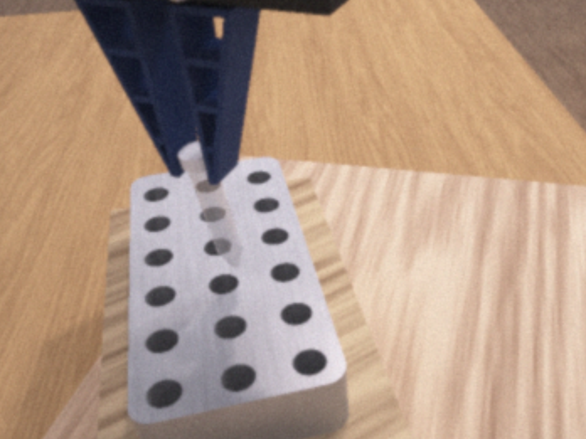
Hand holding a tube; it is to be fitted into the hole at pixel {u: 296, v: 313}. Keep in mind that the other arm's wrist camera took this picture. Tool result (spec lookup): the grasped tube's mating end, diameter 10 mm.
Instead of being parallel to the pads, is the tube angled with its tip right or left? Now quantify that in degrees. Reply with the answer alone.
Right, 5 degrees
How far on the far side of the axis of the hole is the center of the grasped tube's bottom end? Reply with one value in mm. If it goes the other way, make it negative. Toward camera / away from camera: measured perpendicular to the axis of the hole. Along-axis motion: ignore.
23.5
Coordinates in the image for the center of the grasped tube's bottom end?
[235, 265]
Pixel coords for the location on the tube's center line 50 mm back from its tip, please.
[197, 155]
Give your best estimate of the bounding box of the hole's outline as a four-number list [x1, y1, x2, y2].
[280, 302, 312, 325]
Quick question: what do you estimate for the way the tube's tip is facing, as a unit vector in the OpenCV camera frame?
[0.14, 0.72, 0.69]
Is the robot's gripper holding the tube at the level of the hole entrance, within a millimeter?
No
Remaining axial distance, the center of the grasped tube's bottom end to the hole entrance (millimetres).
9.4 mm
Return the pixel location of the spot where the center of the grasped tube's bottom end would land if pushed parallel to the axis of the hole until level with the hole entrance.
[239, 283]
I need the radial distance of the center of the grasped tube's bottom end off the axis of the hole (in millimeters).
30.8 mm
